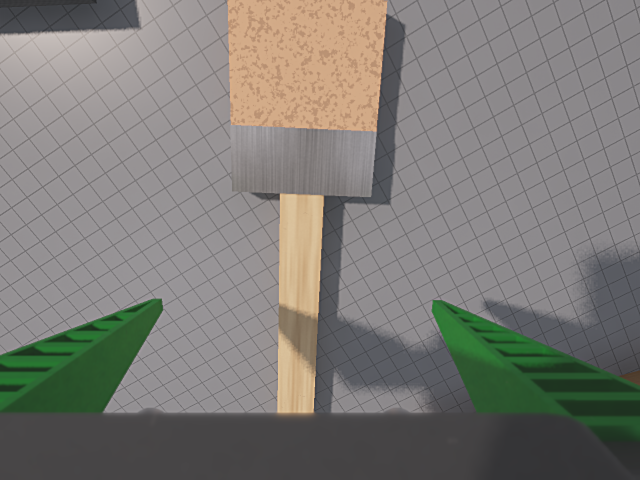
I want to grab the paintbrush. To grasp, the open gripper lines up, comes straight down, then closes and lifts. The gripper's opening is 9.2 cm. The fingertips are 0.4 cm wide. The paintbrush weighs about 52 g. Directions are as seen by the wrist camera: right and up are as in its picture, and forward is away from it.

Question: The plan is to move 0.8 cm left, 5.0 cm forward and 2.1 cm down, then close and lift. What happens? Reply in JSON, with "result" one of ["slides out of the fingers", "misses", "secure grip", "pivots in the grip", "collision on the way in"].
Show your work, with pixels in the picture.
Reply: Open fingertips: [189, 330] and [382, 331]
Their height above the table: 0.7 cm
Way in: clear.
The fingers overlap it by 0.5 cm from their tips.
Width at the pads: 1.8 cm
Once gripped, the pads press on it about 5° from head-on.
Weight: about 52 g
Center of mass: [302, 196], 6.5 cm horizontally from the middle of where it's gripped
The pads can hold that.
Answer: {"result": "secure grip"}
